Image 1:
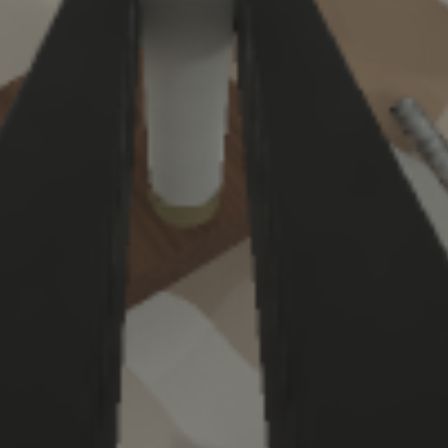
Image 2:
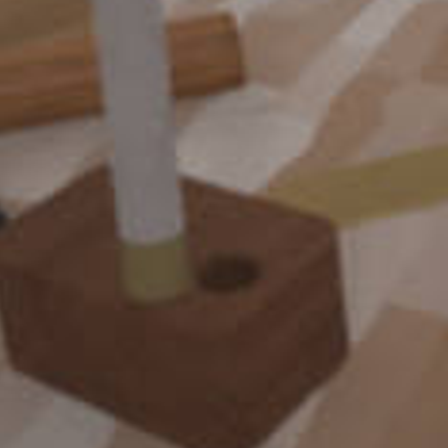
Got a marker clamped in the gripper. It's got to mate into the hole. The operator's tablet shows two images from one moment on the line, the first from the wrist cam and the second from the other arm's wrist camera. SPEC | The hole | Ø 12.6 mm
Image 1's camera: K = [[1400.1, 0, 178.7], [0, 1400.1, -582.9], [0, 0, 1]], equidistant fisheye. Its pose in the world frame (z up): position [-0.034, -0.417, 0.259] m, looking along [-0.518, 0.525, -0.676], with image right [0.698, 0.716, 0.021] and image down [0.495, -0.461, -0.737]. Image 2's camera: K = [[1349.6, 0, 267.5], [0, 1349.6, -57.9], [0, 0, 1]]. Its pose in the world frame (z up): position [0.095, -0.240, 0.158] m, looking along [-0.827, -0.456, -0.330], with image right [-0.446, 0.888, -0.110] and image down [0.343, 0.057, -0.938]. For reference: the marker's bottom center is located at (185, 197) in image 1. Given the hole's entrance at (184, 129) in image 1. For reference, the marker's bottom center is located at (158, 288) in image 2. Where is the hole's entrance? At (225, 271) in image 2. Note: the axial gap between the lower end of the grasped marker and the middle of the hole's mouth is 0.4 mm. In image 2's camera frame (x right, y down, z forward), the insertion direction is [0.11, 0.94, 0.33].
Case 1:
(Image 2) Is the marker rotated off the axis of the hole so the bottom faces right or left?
left

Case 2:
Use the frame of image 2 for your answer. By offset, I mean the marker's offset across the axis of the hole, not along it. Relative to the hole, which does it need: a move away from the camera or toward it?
away

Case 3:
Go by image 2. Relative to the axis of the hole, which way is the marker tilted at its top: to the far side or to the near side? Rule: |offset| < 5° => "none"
none

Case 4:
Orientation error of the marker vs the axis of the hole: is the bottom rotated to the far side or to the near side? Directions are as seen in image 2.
near side
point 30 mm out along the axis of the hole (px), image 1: (189, 70)
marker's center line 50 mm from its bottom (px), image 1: (186, 88)
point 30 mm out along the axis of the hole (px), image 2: (205, 125)
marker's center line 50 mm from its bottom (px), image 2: (130, 31)
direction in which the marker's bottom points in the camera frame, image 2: [0.07, 0.95, 0.30]
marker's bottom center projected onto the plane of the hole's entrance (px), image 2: (158, 290)
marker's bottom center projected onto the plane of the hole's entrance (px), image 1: (185, 198)

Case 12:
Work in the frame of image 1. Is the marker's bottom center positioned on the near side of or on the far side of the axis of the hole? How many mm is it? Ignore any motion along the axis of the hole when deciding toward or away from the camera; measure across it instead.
near side, 12.8 mm
